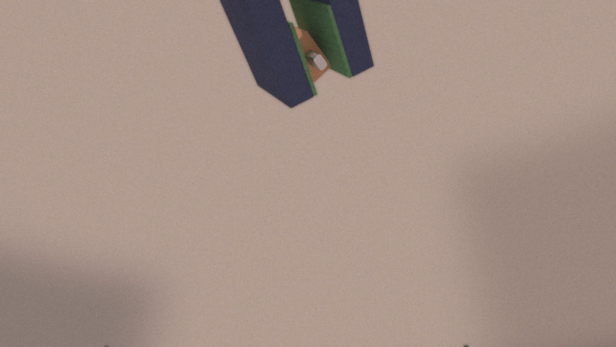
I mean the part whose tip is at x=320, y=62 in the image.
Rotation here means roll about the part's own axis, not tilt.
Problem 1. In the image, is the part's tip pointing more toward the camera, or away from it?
Toward
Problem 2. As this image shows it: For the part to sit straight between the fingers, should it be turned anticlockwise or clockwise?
Clockwise
